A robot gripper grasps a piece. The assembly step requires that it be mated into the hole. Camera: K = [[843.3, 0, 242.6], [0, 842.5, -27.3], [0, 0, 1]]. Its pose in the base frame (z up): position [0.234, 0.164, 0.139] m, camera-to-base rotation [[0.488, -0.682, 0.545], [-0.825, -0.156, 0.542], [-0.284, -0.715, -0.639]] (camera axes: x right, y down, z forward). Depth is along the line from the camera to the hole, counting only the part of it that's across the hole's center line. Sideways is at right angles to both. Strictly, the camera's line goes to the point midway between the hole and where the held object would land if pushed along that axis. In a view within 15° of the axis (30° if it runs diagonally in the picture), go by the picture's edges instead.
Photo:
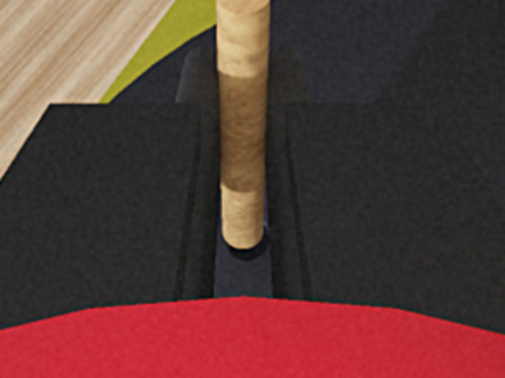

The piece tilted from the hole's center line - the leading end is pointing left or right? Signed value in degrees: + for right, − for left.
-15
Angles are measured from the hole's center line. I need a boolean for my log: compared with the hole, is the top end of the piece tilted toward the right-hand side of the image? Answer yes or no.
yes
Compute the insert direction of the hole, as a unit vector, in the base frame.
[0.00, 0.00, -1.00]
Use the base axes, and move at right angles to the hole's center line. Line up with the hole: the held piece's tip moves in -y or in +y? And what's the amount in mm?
1.2 mm +y
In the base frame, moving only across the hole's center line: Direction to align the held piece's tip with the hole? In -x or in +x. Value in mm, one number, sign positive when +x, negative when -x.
1.0
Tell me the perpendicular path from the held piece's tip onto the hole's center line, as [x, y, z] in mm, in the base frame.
[1.0, 1.2, 0.0]
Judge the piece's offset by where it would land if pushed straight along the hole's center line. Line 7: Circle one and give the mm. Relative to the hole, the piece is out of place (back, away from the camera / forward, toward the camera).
Forward, toward the camera, 1.5 mm
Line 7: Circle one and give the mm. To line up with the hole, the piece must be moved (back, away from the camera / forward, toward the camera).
Back, away from the camera, 1.5 mm
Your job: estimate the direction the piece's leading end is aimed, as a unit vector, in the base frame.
[-0.15, 0.24, -0.96]
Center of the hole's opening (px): (249, 238)
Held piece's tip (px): (243, 230)
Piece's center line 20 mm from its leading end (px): (243, 153)
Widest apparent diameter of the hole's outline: 42 px
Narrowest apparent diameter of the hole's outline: 35 px
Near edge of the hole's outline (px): (257, 254)
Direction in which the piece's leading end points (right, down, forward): [0.00, 0.75, 0.66]
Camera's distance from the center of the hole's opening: 14.4 cm
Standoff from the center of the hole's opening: 5.2 mm
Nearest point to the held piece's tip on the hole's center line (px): (240, 222)
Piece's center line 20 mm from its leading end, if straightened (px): (203, 157)
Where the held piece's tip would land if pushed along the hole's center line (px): (252, 246)
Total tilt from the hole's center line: 17°
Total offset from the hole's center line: 1.6 mm
